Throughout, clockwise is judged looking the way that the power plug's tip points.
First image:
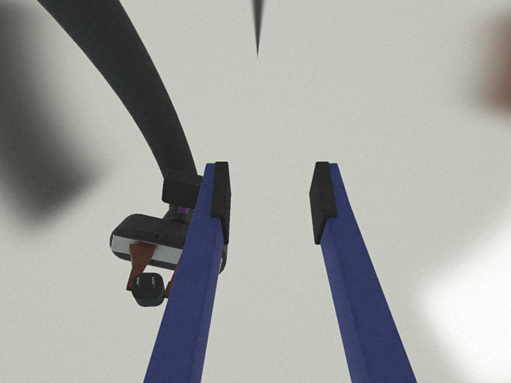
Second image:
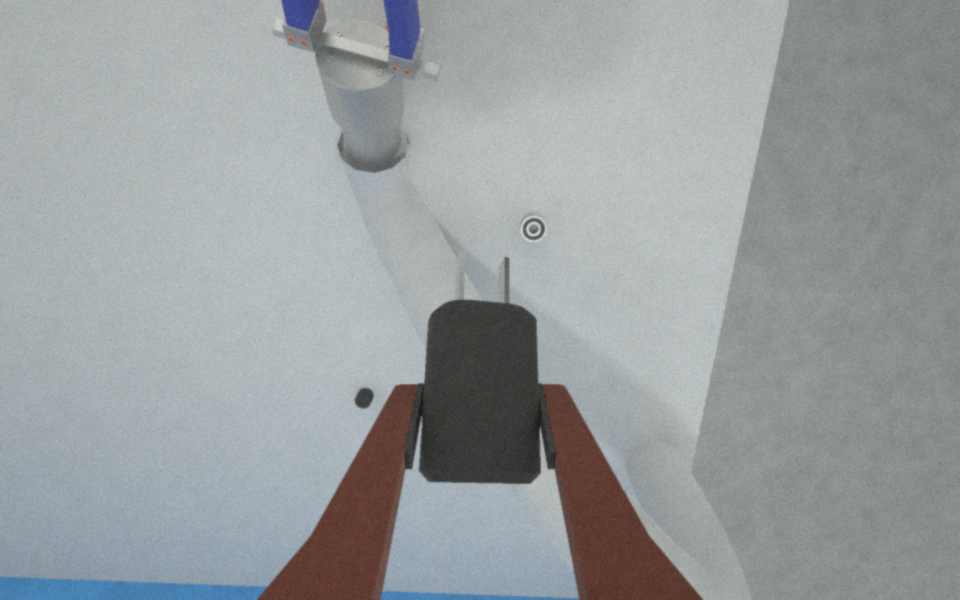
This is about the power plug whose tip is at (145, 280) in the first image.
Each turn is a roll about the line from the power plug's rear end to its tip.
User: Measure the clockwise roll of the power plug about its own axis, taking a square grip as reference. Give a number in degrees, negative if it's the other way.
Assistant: 13.0

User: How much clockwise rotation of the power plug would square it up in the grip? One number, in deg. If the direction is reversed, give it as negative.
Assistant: -13.0

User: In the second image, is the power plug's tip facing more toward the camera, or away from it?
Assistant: away
